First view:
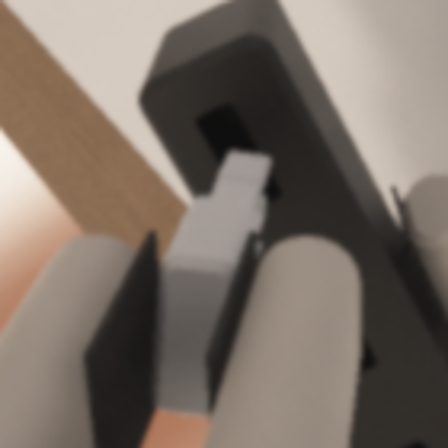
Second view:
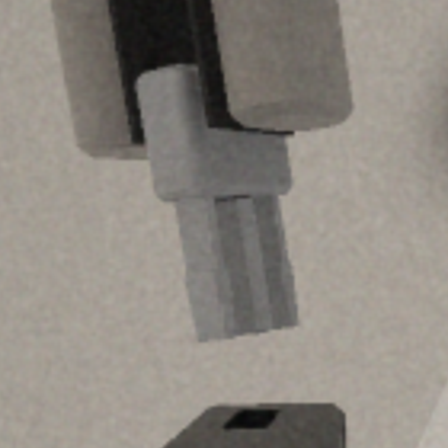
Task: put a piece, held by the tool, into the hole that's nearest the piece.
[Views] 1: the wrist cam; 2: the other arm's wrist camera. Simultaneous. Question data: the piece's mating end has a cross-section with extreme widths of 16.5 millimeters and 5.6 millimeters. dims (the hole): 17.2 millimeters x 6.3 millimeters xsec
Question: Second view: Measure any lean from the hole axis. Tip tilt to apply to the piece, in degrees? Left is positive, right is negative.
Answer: +6°
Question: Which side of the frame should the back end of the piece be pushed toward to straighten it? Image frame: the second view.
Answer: Right
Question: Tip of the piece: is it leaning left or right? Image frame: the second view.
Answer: Right.
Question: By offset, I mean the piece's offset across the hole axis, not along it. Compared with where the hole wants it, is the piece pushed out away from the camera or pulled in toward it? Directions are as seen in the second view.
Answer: Pulled in
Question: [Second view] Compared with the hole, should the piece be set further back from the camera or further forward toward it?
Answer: Further back
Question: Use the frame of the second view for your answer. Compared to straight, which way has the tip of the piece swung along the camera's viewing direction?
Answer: Toward the camera
